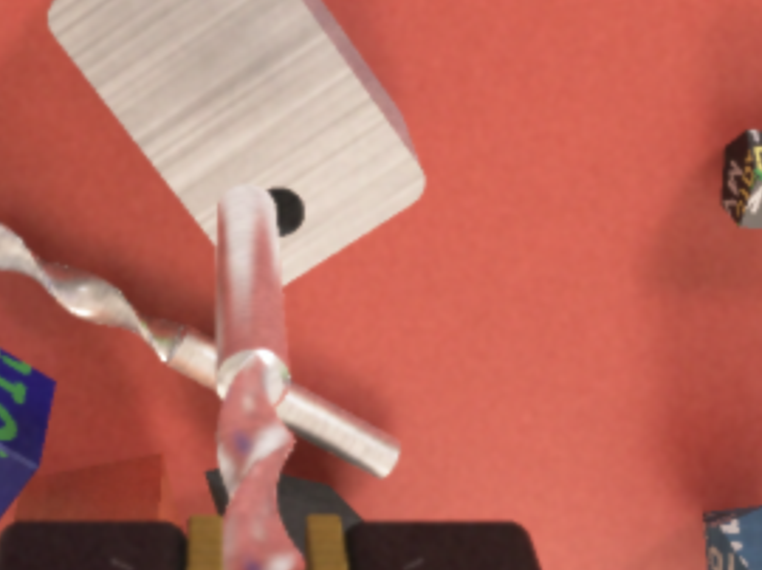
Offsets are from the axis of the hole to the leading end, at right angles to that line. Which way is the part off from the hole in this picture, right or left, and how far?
Left, 4.0 mm

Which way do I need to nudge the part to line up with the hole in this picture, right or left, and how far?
Right, 4.0 mm

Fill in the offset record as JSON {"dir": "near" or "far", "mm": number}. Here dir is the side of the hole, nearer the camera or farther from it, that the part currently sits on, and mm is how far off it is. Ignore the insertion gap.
{"dir": "near", "mm": 9.8}

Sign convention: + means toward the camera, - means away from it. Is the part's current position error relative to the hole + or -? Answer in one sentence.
The error is +.

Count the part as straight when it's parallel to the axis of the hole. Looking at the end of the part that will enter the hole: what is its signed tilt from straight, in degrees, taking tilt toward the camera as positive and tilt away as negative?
2°
